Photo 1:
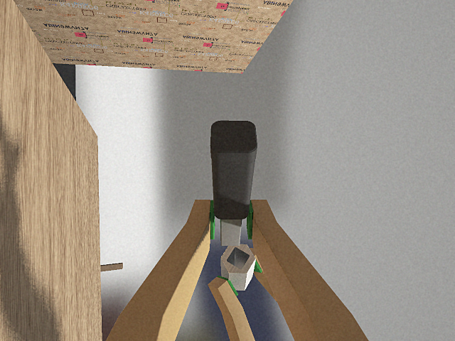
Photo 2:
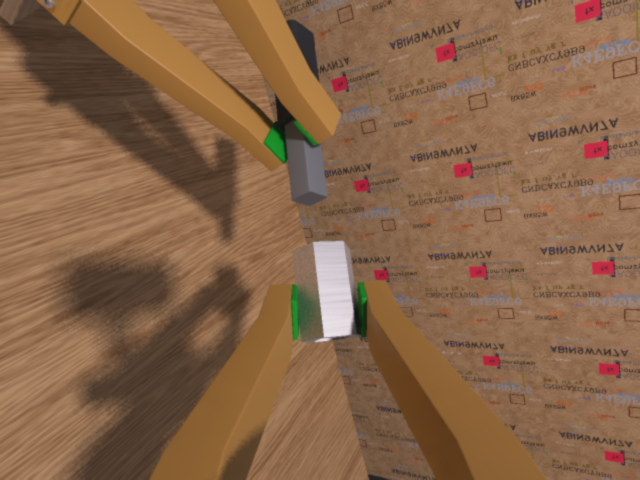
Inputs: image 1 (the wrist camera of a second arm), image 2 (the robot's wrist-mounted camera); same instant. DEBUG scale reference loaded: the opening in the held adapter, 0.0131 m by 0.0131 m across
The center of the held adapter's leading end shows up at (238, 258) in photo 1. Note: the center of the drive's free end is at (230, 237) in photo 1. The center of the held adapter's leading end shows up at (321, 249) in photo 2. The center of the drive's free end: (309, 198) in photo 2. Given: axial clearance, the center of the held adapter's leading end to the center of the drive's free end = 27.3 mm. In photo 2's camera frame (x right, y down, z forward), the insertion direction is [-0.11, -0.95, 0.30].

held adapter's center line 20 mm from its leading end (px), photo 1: (237, 268)
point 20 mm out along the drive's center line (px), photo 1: (229, 249)
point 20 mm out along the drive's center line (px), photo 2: (314, 238)
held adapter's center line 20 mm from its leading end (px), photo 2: (326, 294)
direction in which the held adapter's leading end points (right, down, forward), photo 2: [-0.12, -0.94, 0.31]
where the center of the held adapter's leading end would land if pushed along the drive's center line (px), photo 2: (314, 192)
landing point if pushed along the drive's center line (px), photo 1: (239, 241)

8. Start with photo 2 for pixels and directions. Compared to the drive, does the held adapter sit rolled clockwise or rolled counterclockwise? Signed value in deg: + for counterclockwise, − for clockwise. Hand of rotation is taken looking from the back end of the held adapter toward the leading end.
33

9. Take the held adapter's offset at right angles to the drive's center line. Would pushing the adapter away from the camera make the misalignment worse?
No

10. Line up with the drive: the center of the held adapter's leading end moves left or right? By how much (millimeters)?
2.6 mm left

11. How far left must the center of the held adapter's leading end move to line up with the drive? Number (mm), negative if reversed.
2.6

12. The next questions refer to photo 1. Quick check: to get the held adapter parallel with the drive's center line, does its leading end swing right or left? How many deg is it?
0°
